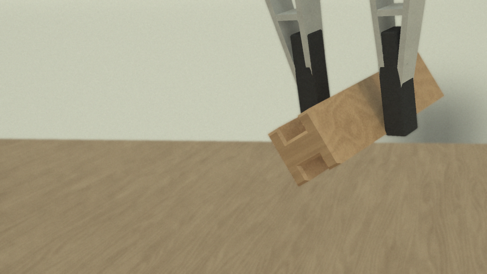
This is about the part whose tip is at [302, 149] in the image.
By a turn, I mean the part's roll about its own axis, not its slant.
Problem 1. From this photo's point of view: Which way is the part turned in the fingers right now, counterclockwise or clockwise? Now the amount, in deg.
Counterclockwise, 28°
